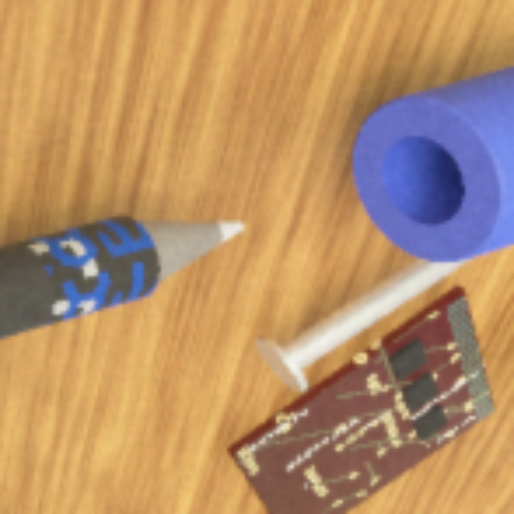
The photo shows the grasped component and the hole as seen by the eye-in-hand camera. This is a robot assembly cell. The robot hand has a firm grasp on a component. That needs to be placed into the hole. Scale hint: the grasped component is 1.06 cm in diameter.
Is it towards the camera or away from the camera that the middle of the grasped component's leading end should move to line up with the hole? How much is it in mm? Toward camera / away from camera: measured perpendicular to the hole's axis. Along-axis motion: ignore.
towards, 11.9 mm
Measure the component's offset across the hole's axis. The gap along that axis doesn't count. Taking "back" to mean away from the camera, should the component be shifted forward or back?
forward
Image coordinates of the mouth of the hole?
(422, 180)
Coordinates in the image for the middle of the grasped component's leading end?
(240, 225)
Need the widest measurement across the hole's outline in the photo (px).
95 px
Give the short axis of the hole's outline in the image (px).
75 px
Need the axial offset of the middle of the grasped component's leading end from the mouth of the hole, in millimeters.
16.9 mm
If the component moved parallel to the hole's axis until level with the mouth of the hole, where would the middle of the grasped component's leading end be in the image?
(346, 194)
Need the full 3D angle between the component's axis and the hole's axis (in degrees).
2°
